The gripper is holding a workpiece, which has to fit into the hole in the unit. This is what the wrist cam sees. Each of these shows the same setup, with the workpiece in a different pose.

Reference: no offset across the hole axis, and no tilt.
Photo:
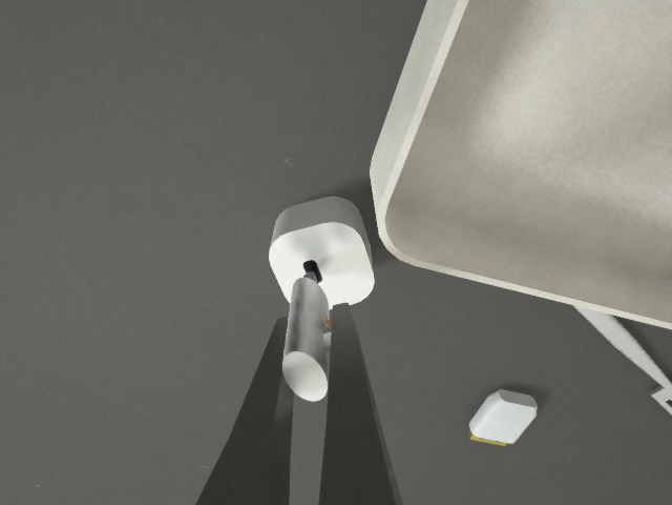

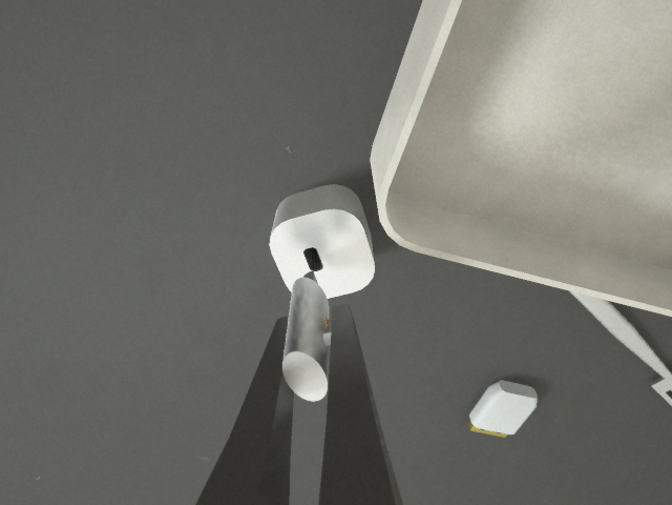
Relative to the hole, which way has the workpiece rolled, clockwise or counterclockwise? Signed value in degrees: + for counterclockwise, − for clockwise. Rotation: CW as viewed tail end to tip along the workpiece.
0.0
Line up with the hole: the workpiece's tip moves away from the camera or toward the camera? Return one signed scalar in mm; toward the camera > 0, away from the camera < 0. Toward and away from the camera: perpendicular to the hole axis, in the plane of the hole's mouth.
4
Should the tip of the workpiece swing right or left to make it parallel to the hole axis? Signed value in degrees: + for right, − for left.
0.0
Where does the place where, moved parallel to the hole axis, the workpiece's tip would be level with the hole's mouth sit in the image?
[313, 267]
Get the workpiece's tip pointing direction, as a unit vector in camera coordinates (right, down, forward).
[0.00, -0.55, 0.84]
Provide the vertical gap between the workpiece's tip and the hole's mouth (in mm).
6

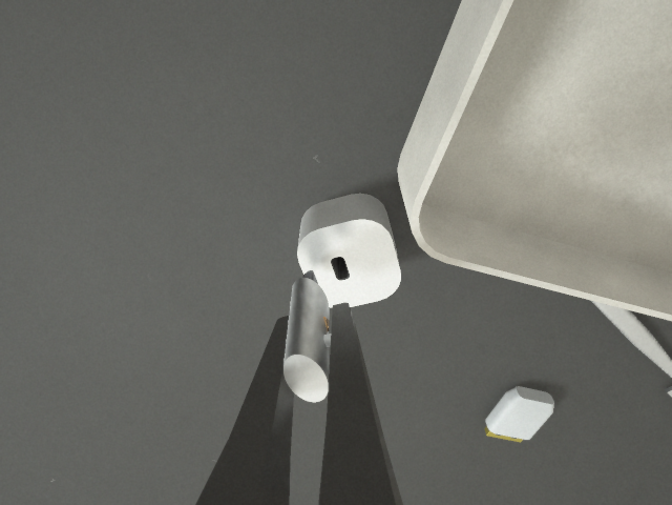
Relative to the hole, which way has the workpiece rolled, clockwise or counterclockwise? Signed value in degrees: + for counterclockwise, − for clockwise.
0.4
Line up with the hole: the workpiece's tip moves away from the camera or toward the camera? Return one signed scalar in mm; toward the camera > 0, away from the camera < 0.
0
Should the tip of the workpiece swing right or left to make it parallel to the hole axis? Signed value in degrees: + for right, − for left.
0.4
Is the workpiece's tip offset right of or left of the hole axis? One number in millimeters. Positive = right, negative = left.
-11
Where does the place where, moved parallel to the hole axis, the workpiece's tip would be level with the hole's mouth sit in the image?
[312, 268]
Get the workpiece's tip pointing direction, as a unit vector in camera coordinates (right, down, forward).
[-0.01, -0.57, 0.82]
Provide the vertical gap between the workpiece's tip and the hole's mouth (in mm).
5

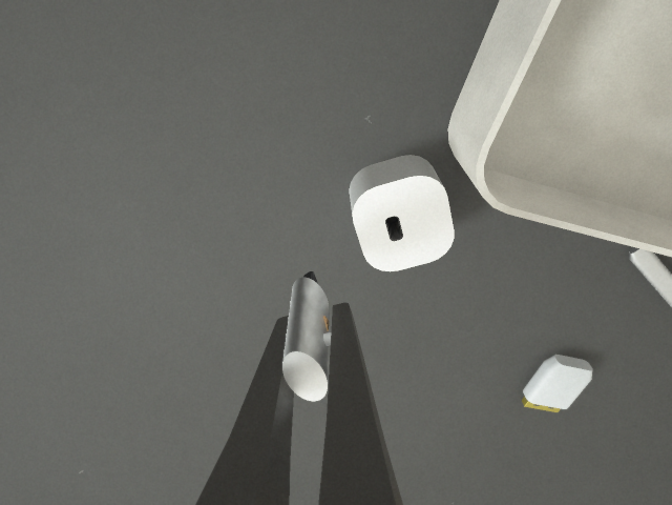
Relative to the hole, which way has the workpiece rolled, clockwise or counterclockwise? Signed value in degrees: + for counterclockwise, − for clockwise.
0.0
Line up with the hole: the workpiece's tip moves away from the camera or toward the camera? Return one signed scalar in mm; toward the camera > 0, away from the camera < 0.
9
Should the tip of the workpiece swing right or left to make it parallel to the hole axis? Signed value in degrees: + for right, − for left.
-2.1
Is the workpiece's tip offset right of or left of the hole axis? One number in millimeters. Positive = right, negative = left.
-33
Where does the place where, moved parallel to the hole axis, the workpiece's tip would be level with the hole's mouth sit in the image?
[312, 259]
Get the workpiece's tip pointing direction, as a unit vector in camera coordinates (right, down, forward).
[0.00, -0.55, 0.84]
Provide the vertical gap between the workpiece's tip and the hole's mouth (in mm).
12
